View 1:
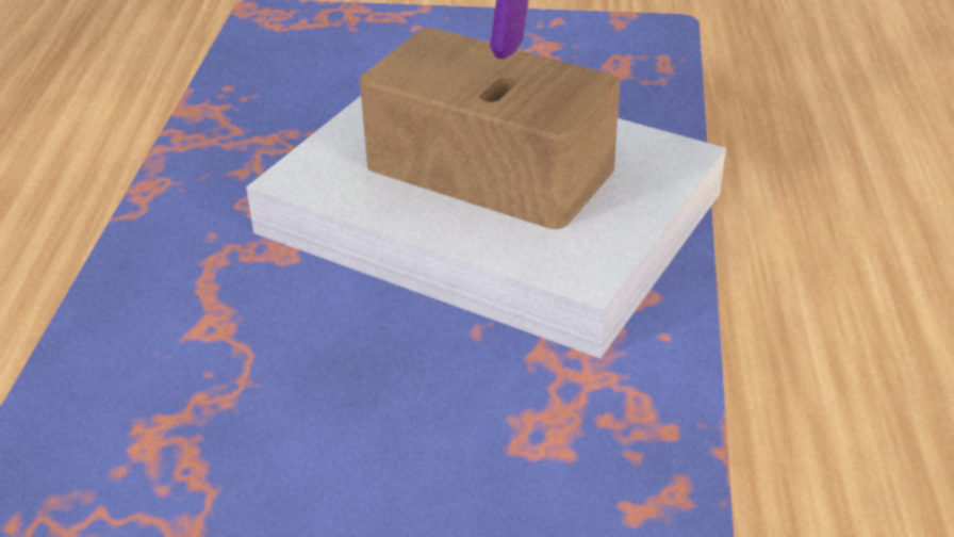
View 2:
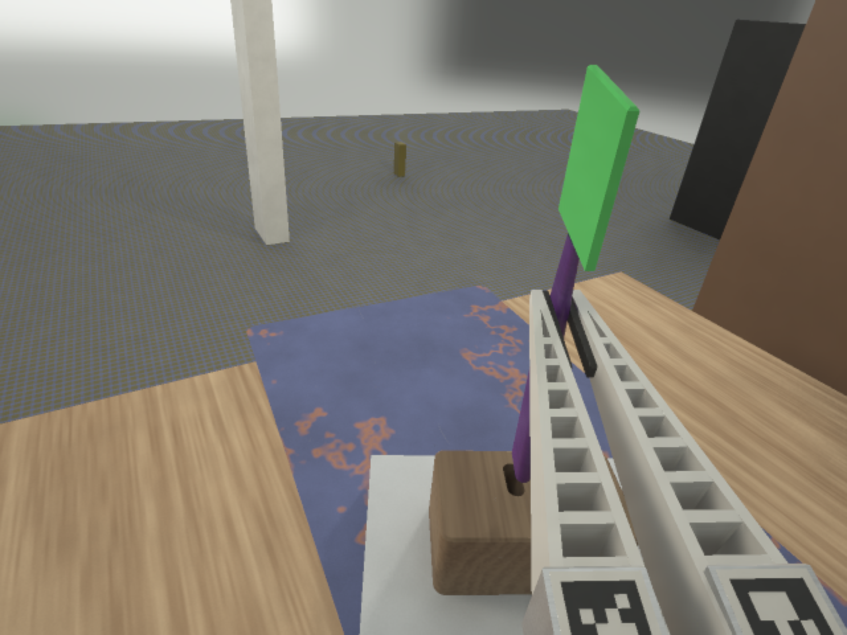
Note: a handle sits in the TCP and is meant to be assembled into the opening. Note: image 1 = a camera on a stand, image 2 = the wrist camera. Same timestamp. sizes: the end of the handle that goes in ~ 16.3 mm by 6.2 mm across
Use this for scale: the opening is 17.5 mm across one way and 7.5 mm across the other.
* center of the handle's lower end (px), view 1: (504, 54)
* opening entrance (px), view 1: (498, 89)
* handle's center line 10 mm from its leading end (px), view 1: (508, 26)
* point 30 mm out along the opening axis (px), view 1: (497, 8)
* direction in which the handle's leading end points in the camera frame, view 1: [-0.12, 0.84, 0.53]
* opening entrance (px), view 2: (513, 479)
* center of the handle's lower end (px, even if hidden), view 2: (519, 470)
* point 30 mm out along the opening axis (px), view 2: (525, 428)
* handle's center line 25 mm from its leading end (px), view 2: (528, 433)
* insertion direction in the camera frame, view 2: [-0.07, 0.86, 0.51]
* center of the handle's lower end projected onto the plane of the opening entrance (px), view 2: (515, 488)
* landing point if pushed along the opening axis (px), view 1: (504, 83)

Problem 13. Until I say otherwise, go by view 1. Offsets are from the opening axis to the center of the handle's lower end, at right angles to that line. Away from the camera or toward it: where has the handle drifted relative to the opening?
Away from it

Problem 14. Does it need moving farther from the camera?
No.

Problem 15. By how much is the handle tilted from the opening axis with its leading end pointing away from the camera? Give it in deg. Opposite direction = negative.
-6.5

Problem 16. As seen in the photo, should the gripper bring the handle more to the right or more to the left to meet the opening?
It should bring it more to the left.

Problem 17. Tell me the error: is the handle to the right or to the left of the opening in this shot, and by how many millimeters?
To the right, 2.3 millimeters

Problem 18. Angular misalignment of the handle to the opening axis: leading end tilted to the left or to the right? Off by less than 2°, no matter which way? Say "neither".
left

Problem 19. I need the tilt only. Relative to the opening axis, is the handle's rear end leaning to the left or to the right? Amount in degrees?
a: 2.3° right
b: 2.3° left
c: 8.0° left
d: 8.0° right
d

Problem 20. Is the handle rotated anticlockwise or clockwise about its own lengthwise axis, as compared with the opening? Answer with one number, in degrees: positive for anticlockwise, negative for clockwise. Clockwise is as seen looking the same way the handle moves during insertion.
-1.2
